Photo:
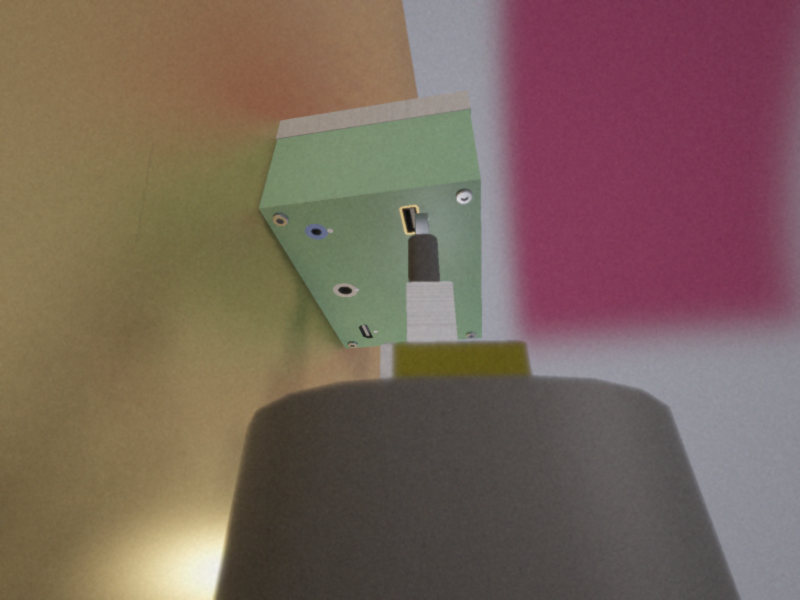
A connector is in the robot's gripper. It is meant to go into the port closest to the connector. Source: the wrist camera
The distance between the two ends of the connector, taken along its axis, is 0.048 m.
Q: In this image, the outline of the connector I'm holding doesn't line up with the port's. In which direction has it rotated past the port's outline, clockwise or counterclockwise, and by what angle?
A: Clockwise, 8°.
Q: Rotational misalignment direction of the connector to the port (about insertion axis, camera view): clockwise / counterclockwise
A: clockwise
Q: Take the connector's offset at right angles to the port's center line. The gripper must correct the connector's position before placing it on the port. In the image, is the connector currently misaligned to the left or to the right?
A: To the right
